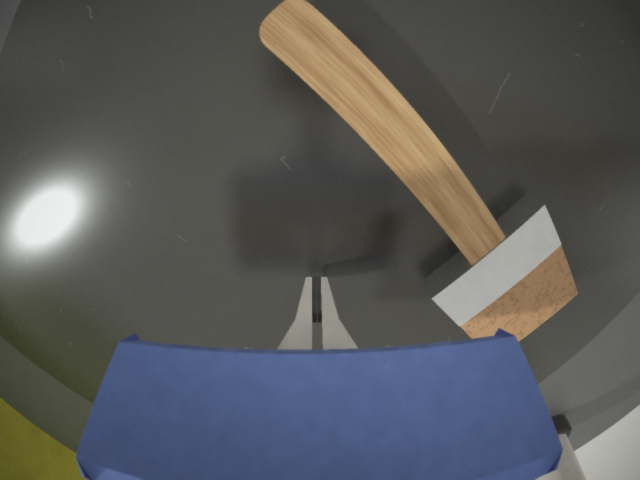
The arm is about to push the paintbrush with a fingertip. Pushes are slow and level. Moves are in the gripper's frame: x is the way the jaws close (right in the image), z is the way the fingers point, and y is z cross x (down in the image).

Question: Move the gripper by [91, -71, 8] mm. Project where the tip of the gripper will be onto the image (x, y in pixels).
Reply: [550, 120]

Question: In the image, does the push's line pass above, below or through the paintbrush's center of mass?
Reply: Above it

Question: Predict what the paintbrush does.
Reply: It slides, and turns clockwise by about 45° (seen from above).
